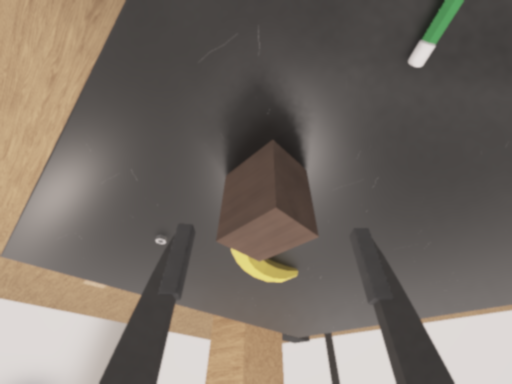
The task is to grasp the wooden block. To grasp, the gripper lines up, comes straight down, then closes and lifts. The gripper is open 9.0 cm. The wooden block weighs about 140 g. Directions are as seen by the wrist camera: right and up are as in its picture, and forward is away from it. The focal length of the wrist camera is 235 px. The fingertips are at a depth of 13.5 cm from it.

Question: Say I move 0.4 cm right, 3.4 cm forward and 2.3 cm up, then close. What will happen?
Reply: A finger catches its edge, and pushes it aside.

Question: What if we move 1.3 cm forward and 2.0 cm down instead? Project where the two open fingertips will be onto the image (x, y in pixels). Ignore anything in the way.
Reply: (200, 256) and (342, 260)

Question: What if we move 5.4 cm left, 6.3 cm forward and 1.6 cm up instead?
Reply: (150, 197) and (256, 200)

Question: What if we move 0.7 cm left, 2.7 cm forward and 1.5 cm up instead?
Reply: (194, 199) and (324, 202)

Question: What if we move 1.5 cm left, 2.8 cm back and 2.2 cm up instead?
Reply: (146, 189) and (342, 194)
